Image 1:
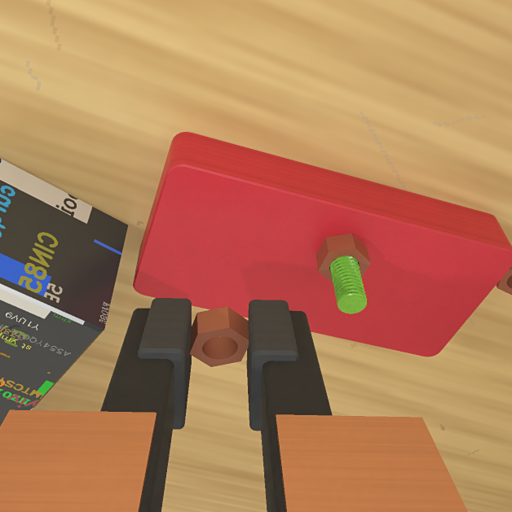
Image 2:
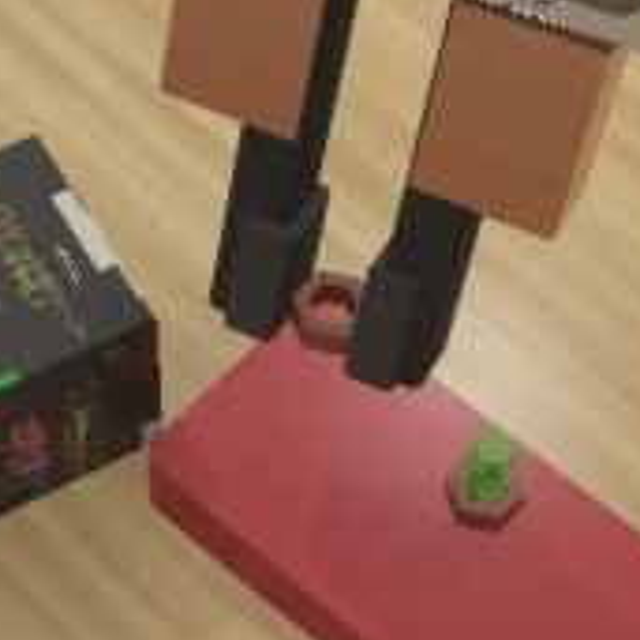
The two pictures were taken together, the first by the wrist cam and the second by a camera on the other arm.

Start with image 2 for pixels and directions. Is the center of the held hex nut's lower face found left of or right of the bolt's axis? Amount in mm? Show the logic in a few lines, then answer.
Leading end at x=328, y=323, bolt at x=494, y=445
Gap along the axis ≈ 8.4 mm
Pushed straight on, it lands at x=326, y=356
Its miss has a component of 179.1 px left
Scale that way ≈ 7.36 px/mm
Offset = 179.1 / 7.36 = 24.3 mm
=> 24.3 mm left
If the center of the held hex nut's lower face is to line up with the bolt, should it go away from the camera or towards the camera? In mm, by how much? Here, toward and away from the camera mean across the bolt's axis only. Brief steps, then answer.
Image 2: leading end at x=328, y=323, bolt at x=494, y=445
Image 1: leading end at x=218, y=325, bolt at x=352, y=304
Let g be the gap along the axis, d the offset away from image 2's camera, and s the offset to the right in image 2
s ≈ -24.3 mm
In image 2 it looks 11.4 mm out along the axis: 0.51 g + 0.86 d + 0.07 s = 11.4
In image 1 it looks -0.4 mm out along the axis: 0.75 g - 0.66 d = -0.4
Solving: g = 8.5 mm, d = 10.2 mm
=> 10.2 mm towards
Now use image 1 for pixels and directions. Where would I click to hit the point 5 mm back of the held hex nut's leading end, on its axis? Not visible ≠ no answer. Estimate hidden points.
x=220, y=347
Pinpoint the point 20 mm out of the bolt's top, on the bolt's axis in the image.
x=371, y=392
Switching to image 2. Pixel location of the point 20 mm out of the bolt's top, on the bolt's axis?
x=511, y=366
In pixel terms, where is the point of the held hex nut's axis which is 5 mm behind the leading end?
x=333, y=303
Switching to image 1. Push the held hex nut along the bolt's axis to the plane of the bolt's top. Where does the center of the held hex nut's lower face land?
x=219, y=291
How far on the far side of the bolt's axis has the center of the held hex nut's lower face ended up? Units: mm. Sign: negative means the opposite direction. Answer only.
-6.5
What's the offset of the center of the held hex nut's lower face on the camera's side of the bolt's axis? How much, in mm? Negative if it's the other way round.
6.5
